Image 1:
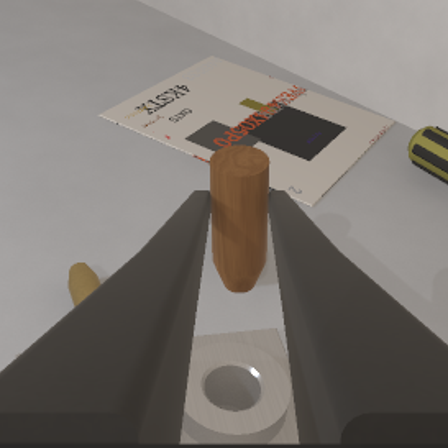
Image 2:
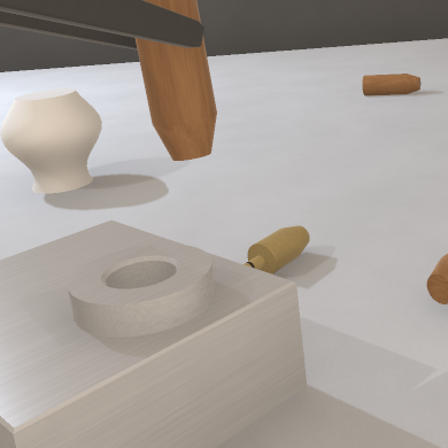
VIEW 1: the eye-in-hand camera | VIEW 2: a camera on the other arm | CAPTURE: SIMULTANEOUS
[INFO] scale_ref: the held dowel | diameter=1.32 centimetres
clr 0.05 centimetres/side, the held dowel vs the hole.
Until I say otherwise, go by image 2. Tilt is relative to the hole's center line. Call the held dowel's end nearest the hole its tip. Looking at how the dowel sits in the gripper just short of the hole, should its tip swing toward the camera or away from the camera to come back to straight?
Its tip should swing 6° away from the camera.
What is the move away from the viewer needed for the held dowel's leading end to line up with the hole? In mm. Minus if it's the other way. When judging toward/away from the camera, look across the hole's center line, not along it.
-5.5
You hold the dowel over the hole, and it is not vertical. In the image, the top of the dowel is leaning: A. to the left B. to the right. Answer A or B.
A
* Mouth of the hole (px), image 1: (233, 385)
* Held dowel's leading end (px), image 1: (239, 282)
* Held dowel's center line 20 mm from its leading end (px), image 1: (239, 217)
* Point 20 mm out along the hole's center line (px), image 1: (242, 326)
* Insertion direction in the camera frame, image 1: [-0.11, 0.83, 0.55]
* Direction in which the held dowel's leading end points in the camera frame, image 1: [0.00, 0.83, 0.56]
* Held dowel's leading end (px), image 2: (192, 156)
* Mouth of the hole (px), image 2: (140, 271)
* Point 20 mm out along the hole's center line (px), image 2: (124, 176)
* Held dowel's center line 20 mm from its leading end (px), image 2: (173, 57)
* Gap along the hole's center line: 20.6 mm
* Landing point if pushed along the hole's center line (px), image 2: (205, 250)
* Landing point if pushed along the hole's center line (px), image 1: (230, 341)
